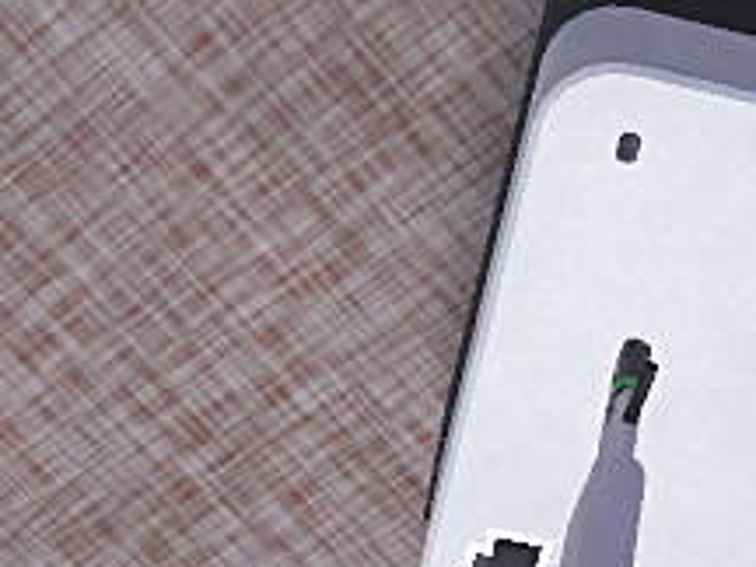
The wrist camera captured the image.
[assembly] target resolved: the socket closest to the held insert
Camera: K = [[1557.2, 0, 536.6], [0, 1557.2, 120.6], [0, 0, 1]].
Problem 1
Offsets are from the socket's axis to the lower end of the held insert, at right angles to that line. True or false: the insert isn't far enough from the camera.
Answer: True

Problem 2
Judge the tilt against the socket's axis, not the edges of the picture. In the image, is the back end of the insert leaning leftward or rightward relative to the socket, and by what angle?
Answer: Leftward, 6°
